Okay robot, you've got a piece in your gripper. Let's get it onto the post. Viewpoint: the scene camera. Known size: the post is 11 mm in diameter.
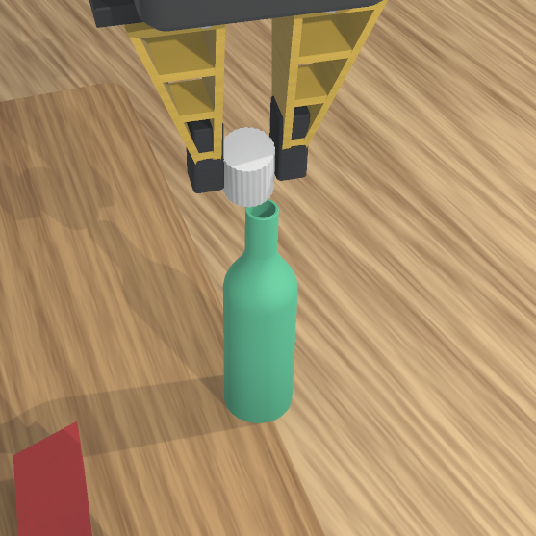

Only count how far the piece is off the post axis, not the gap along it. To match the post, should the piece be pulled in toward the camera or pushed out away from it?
Pulled in
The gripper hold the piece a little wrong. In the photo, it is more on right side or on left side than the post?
Left side
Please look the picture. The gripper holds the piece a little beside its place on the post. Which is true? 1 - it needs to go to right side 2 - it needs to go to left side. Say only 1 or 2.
1
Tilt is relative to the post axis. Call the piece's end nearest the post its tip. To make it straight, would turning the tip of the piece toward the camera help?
Yes
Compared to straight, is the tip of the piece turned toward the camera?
No
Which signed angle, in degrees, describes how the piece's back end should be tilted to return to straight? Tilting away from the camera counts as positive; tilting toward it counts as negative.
+16°
